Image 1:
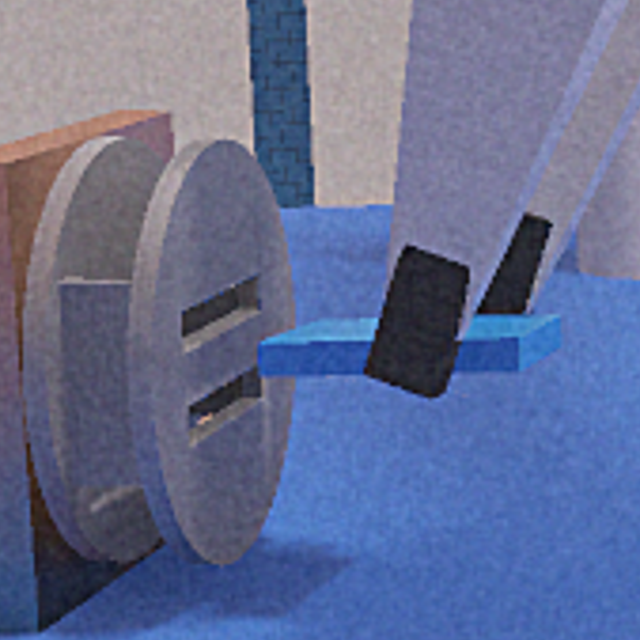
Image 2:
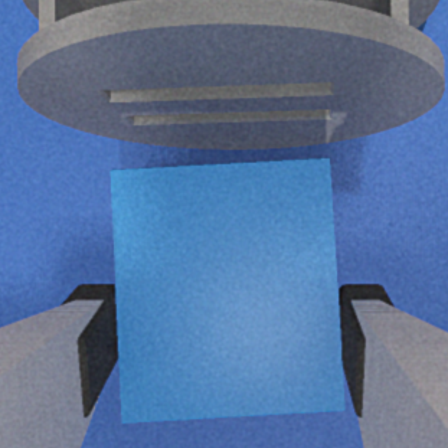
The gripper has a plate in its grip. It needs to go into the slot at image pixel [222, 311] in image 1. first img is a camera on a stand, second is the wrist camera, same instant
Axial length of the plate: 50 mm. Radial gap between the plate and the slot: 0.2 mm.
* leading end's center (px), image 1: [289, 347]
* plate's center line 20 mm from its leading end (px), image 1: [390, 345]
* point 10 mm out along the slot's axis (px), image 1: [272, 313]
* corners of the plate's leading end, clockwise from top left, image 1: [256, 342], [317, 319], [319, 351], [258, 377]
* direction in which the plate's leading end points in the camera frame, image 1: [-1.00, 0.02, 0.05]
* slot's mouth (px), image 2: [216, 92]
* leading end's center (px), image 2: [221, 167]
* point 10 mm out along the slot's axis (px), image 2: [217, 144]
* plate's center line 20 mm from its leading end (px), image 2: [226, 265]
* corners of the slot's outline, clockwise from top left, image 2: [99, 91], [331, 83], [330, 94], [110, 101]
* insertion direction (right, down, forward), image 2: [-0.01, -1.00, 0.01]
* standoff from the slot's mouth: 13 mm
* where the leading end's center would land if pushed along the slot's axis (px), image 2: [220, 102]
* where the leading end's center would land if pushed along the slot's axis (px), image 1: [224, 346]

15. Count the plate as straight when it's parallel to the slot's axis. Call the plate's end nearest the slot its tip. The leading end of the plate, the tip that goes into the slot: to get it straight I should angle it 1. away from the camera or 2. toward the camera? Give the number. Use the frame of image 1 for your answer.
1

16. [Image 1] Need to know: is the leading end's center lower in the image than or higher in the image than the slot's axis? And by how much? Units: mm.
7 mm lower

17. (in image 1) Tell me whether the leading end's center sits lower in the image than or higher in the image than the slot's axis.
lower

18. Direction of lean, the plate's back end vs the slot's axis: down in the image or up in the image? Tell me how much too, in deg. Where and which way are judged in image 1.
2° up

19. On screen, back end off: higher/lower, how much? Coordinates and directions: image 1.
Higher, 2°

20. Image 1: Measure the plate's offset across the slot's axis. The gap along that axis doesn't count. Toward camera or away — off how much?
1 mm away from the camera.

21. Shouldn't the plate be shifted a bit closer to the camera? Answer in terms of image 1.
Yes

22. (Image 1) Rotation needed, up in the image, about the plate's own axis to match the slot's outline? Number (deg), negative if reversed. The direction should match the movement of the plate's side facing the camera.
-5

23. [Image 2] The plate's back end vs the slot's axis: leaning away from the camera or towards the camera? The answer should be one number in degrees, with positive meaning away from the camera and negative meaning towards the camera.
-2

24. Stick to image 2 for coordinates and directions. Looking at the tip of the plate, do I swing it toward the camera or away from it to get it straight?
Toward
